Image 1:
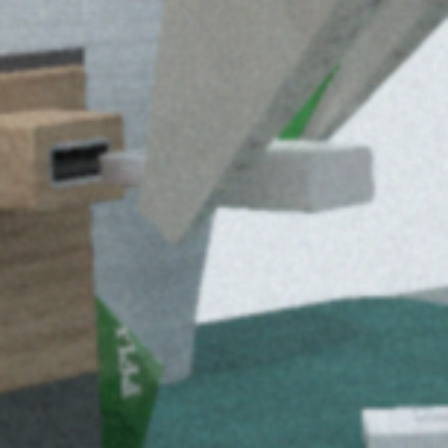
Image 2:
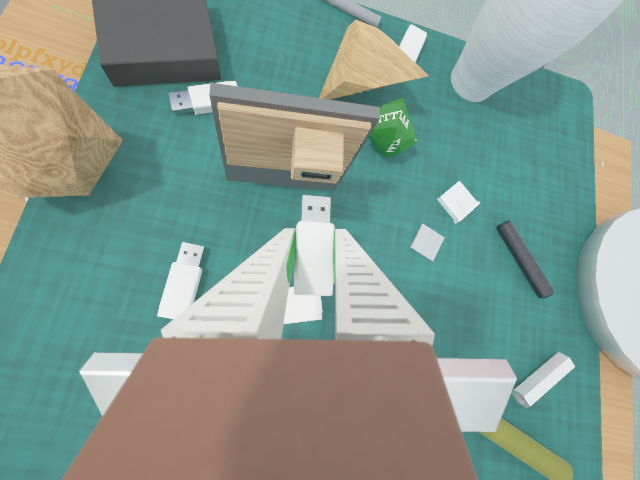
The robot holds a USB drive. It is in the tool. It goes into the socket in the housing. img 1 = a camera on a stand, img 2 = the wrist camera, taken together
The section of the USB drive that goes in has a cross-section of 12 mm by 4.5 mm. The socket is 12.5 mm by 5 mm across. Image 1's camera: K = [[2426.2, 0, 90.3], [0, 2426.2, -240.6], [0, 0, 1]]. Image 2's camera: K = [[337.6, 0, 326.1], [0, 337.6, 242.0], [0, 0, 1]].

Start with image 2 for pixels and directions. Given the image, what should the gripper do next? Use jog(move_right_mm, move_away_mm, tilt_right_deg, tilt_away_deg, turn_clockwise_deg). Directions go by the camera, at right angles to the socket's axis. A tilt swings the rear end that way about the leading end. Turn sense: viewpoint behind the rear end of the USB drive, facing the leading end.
jog(0.0, -0.2, 0, 0, 0)
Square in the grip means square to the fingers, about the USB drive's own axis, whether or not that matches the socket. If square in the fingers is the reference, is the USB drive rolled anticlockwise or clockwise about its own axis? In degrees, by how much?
clockwise, 12.6°
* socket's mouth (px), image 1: [80, 162]
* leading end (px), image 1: [127, 166]
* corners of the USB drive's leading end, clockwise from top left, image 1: [98, 155], [153, 147], [154, 176], [100, 185]
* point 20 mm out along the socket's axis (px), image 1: [177, 167]
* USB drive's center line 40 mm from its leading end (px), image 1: [336, 178]
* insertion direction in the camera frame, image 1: [-0.72, 0.07, 0.69]
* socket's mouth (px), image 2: [316, 175]
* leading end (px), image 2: [315, 197]
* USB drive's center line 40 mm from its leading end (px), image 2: [313, 292]
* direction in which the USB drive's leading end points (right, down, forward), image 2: [0.02, -0.97, 0.22]
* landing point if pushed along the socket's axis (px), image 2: [316, 176]
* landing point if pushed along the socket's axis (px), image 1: [80, 163]
